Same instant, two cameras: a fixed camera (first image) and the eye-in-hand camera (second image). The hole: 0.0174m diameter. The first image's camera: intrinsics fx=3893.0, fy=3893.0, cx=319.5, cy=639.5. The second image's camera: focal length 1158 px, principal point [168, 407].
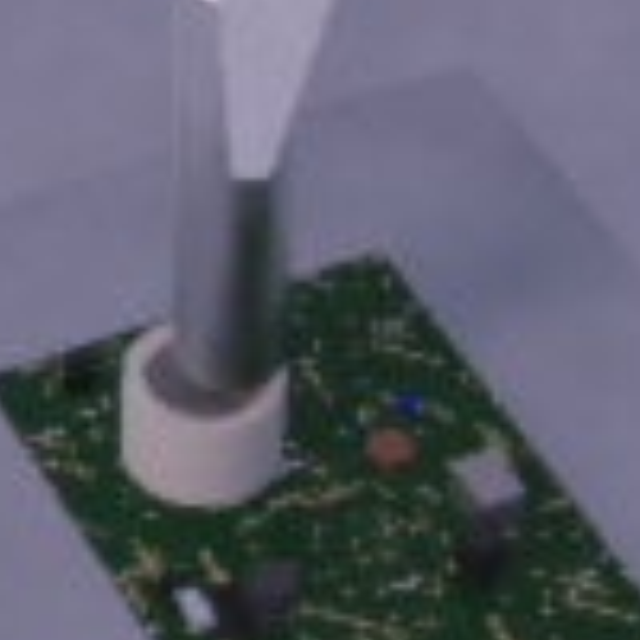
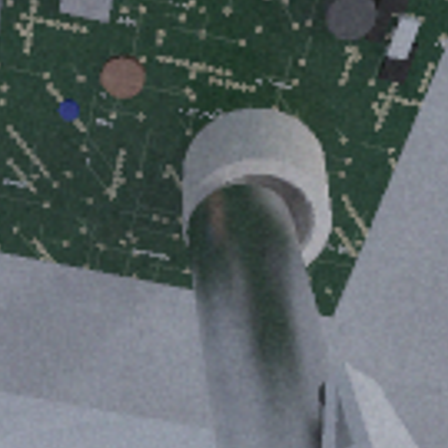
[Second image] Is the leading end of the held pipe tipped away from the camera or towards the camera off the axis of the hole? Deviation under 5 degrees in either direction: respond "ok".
ok

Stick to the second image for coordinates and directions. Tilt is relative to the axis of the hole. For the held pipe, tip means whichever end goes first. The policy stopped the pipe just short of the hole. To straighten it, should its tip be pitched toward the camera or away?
Its tip should be pitched toward the camera.

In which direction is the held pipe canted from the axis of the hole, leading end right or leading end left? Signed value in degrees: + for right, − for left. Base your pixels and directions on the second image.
-5

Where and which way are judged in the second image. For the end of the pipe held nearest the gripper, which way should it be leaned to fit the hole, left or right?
left

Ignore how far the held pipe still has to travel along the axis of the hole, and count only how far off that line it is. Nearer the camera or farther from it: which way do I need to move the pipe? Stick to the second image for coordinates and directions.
Farther from it.

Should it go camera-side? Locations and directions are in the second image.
No.

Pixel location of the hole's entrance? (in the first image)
[205, 373]

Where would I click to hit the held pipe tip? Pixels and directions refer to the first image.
[230, 348]

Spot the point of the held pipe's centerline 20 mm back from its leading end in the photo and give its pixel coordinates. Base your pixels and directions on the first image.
[232, 256]

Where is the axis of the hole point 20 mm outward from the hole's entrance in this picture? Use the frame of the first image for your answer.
[210, 272]

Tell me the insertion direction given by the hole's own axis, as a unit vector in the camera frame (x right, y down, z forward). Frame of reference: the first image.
[-0.06, 0.66, 0.74]

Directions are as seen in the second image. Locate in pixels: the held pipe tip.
[239, 231]

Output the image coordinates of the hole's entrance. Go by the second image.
[256, 223]

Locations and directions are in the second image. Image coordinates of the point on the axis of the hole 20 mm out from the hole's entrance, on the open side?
[259, 300]

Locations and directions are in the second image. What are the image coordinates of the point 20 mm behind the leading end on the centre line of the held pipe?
[254, 304]

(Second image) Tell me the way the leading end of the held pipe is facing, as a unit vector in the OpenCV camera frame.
[-0.06, -0.64, 0.76]

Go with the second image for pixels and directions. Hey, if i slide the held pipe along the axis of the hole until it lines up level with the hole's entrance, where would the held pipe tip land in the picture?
[239, 213]

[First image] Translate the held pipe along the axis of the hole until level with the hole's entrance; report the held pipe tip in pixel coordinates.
[228, 372]
